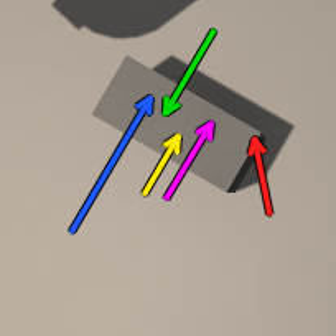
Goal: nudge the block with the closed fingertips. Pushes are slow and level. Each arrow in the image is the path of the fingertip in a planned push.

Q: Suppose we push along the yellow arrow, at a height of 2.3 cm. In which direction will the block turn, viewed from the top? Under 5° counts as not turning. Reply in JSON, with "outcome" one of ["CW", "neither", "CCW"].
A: {"outcome": "neither"}

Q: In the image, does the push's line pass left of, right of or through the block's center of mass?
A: Through it

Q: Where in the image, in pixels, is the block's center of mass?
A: (184, 127)

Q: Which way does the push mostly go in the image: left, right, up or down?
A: up

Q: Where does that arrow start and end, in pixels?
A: From (144, 193) to (178, 136)
